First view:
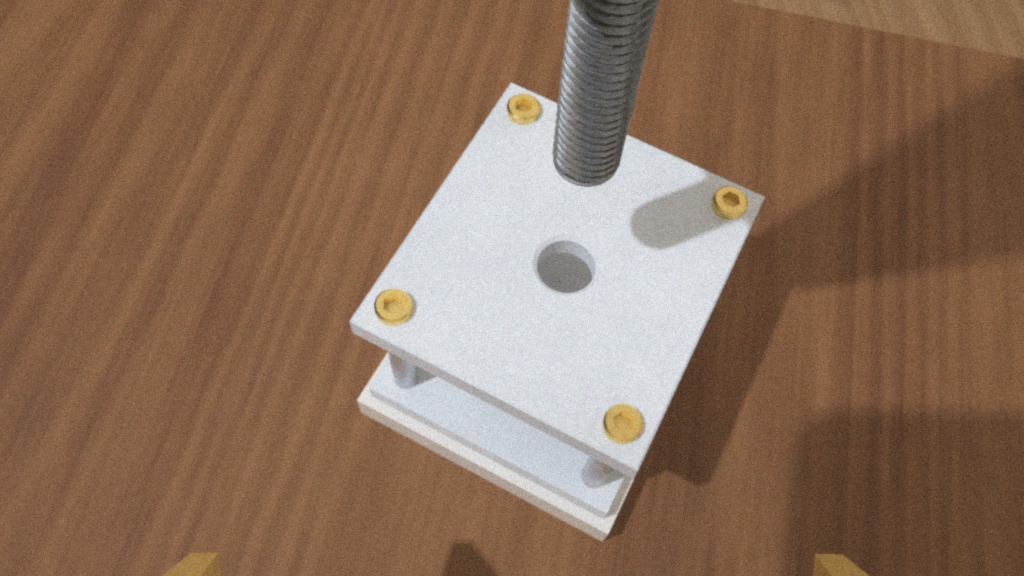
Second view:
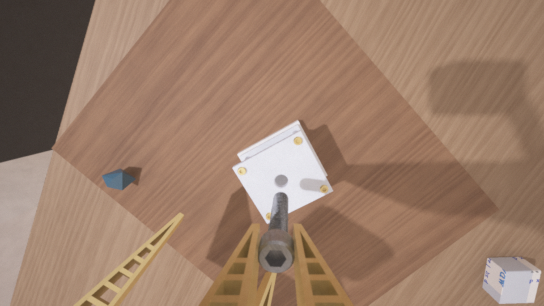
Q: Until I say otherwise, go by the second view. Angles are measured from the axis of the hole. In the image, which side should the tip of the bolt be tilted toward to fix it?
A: Left
